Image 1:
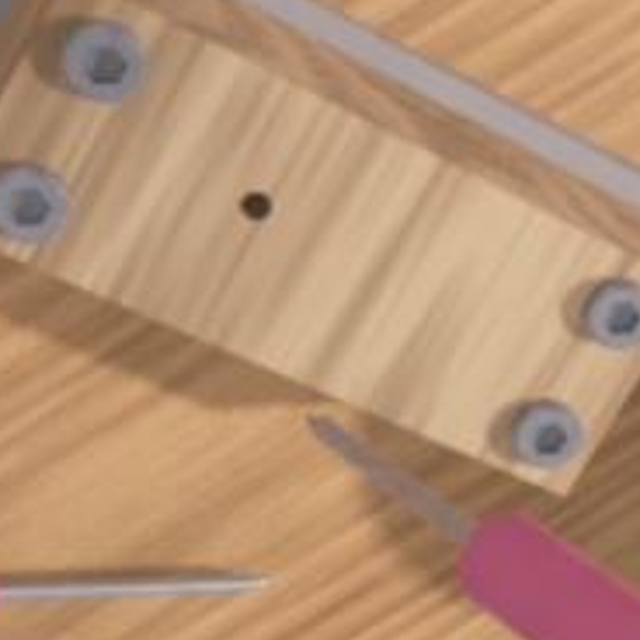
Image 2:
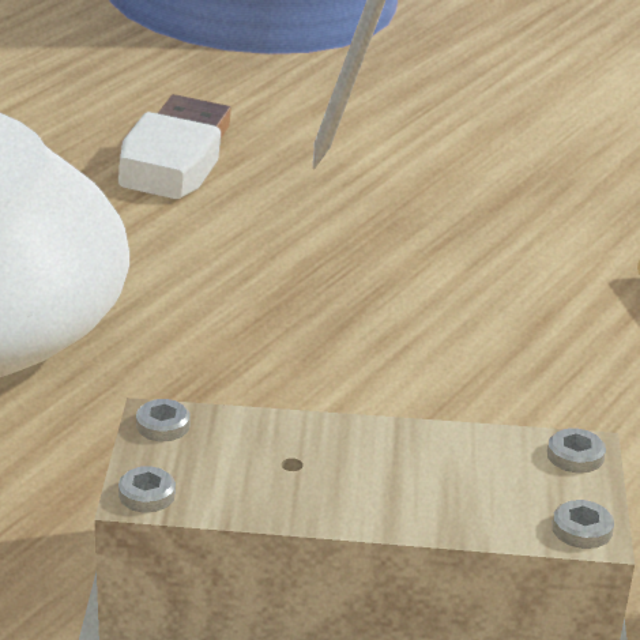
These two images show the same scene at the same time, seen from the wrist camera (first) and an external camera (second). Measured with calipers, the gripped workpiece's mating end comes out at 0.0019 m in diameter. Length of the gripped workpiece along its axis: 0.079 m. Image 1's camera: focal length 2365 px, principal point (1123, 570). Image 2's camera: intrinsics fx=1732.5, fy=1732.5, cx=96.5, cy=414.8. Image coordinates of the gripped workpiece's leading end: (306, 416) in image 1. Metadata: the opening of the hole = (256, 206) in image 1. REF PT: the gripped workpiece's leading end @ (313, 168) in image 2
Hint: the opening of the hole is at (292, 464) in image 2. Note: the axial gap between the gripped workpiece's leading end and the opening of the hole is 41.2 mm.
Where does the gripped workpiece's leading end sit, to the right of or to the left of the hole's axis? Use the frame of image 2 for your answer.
right
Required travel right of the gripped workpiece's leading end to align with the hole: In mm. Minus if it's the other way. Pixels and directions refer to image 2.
-0.9
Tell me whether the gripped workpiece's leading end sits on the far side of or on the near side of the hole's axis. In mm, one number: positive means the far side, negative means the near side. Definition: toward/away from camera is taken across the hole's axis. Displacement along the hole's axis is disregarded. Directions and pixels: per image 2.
-1.2
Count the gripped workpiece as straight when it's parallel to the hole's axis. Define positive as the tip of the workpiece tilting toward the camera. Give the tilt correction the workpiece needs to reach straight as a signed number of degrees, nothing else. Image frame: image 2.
-12
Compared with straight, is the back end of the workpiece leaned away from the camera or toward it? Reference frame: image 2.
Away from the camera
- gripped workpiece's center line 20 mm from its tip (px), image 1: (437, 512)
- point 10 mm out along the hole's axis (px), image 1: (265, 247)
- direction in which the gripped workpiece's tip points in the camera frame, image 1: [-0.68, -0.38, 0.63]
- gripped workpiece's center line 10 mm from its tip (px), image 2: (345, 81)
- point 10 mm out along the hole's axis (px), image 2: (295, 398)
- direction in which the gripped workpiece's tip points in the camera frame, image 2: [-0.29, 0.86, 0.42]
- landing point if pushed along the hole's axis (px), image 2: (299, 471)
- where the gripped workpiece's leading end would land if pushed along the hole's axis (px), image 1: (259, 222)
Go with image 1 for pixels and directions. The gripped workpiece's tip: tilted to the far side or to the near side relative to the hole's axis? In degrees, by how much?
1° to the near side
